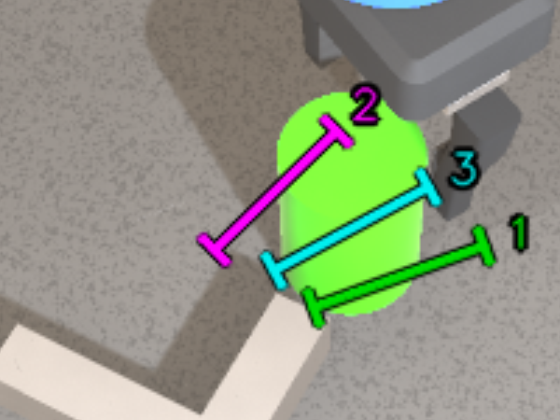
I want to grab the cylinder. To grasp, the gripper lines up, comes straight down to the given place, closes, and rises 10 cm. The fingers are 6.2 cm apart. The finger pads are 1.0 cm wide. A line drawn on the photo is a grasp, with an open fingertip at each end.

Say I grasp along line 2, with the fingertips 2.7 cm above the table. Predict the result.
A finger catches its edge, and pushes it aside.
